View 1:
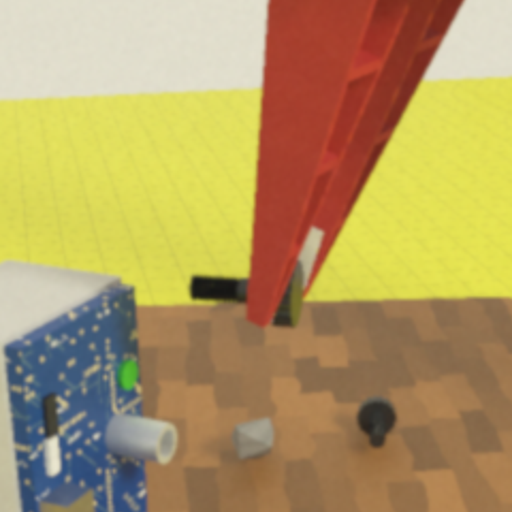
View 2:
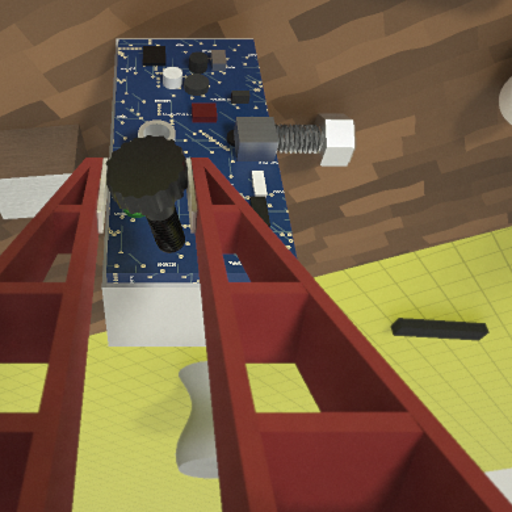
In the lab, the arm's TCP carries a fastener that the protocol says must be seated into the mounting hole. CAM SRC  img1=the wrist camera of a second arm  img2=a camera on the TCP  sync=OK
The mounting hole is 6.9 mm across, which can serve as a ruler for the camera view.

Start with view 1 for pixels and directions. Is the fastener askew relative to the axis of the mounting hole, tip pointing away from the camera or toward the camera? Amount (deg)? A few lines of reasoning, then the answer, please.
If it were straight, the fastener would be seen about 62° from end-on
It's seen about 75° from end-on
Its tail end leans 75 - 62 = 13° away from the camera, so its tip points toward the camera
Answer: Toward, 13°
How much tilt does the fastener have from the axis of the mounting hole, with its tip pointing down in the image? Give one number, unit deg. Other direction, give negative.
+5
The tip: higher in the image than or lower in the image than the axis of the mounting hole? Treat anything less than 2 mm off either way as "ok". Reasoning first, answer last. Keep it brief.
Tip at (192, 287), mounting hole at (166, 443)
Gap along the axis ≈ 9.6 mm
Pushed straight in, it lands at (154, 281)
Its miss has a component of 157.2 px up in the image
Scale that way ≈ 4.39 px/mm
Offset = 157.2 / 4.39 = 35.8 mm
Answer: Higher
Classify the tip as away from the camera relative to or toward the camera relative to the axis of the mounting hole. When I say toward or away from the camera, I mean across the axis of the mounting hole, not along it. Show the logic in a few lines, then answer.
View 1: tip at (192, 287), mounting hole at (166, 443)
View 2: tip at (171, 241), mounting hole at (156, 133)
Let g be the gap along the axis, d the offset away from view 1's camera, and s the offset downward in view 1
s ≈ -35.8 mm
In view 1 it looks -1.4 mm out along the axis: 0.88 g + 0.47 d + 0.03 s = -1.4
In view 2 it looks 3.3 mm across the axis (right is positive): -0.92 d + 0.39 s = 3.3
Solving: g = 9.7 mm, d = -18.8 mm
Answer: Toward
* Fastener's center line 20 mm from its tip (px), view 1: (282, 293)
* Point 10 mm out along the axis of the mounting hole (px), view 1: (203, 451)
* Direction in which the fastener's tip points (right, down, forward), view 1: [-0.97, -0.11, 0.21]
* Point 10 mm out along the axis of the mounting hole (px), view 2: (157, 104)
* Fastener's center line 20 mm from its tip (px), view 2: (148, 177)
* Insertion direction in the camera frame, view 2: [0.00, 0.66, 0.75]
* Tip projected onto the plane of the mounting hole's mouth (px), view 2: (169, 267)
